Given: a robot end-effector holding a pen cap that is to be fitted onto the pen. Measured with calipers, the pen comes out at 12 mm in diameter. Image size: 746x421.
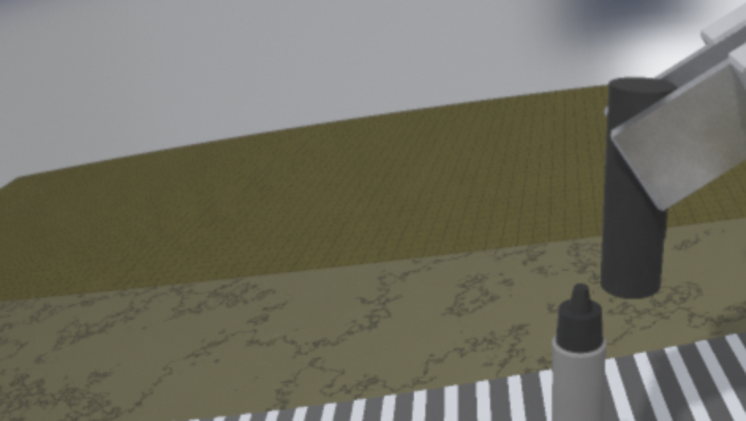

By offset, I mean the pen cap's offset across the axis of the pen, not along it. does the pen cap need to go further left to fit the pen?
yes
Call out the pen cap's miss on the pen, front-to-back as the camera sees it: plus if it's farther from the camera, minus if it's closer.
+1.7 mm
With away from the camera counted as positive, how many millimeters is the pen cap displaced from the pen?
1.7 mm
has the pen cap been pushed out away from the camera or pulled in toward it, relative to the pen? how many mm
pushed out away from the camera, 1.7 mm
